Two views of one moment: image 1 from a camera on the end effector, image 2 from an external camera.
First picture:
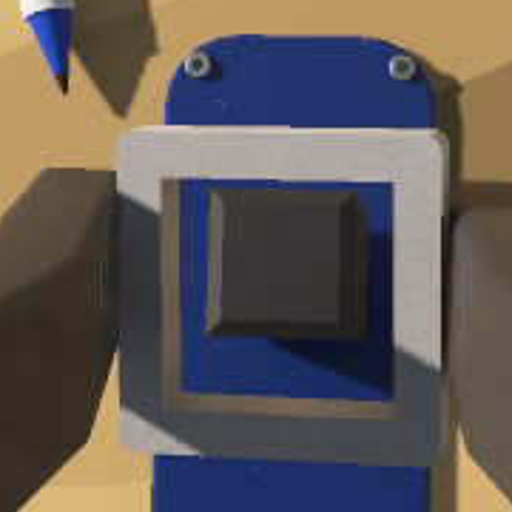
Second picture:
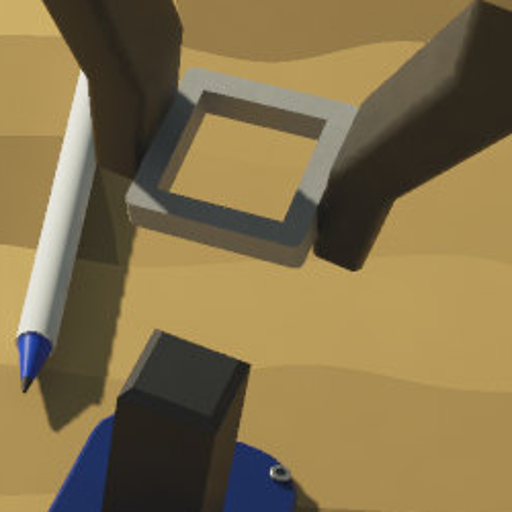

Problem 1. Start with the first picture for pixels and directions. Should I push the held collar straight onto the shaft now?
Not yet. Swing the held collar's rear end 7° to the right and 12° toward the top of the picture, pivoting on its leading end. Shift the held collar 5 mm to the left and 5 mm toward the top of the picture. Then push it straight on.
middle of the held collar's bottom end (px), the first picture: (290, 285)
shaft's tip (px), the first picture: (280, 262)
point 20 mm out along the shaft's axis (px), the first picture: (267, 254)
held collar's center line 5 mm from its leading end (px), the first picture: (279, 295)
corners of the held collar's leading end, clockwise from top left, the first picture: (135, 124), (449, 129), (448, 449), (139, 433)
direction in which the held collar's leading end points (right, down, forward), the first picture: [0.19, -0.08, 0.98]
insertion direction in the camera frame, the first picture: [0.07, 0.13, 0.99]
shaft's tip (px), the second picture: (185, 373)
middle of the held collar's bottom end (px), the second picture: (244, 177)
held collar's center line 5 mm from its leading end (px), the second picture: (242, 158)
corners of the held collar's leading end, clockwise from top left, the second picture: (191, 88), (361, 130), (301, 271), (127, 224)
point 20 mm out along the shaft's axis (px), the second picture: (198, 298)
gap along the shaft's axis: 56 mm
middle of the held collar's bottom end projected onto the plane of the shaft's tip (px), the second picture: (204, 401)
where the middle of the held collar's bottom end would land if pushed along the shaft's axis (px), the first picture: (322, 300)
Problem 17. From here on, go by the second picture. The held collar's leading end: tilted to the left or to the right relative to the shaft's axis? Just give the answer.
right
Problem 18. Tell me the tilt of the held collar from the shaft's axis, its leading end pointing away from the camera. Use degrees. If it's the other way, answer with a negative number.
11
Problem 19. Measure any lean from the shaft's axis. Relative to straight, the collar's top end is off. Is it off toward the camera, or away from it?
toward
